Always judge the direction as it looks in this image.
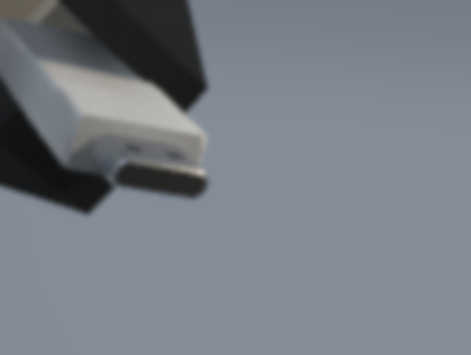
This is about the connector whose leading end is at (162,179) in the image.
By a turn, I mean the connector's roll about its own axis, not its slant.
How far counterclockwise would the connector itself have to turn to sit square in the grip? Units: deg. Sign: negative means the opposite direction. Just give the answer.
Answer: -30
